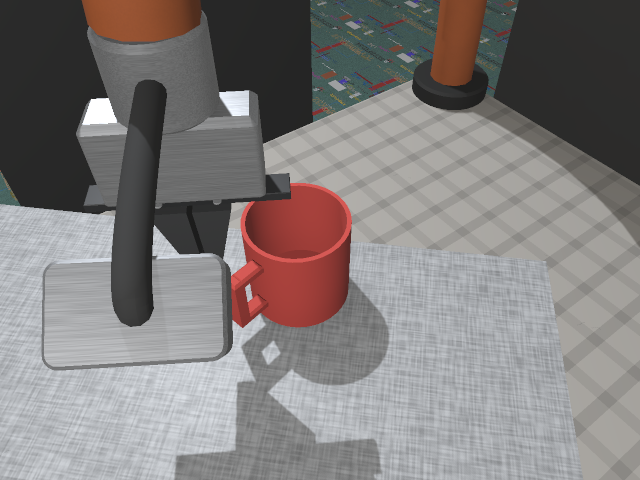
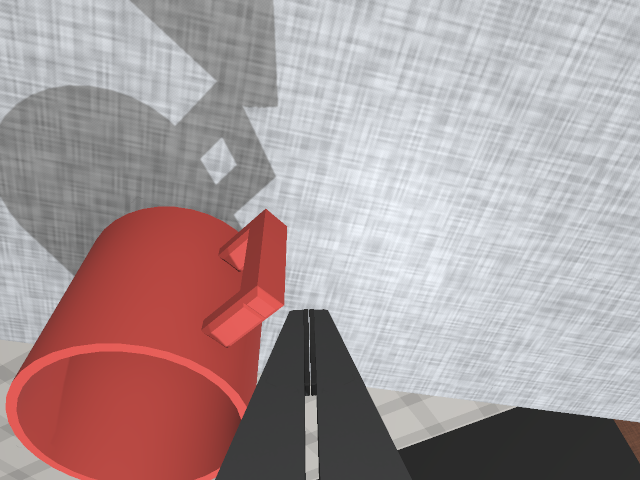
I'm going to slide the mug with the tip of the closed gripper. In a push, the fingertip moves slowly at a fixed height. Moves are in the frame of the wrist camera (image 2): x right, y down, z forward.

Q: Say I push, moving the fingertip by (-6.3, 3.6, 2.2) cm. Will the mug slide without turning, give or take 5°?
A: Yes

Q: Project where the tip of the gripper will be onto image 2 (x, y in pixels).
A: (139, 402)

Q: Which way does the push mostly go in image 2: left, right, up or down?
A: left

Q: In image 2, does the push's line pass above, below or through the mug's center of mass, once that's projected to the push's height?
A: Through it

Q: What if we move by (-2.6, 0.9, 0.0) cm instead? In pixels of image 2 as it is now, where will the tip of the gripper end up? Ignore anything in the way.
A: (228, 342)

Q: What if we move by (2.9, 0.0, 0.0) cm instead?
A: (398, 314)

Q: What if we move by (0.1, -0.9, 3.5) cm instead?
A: (313, 279)

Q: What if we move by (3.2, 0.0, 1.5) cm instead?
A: (400, 308)
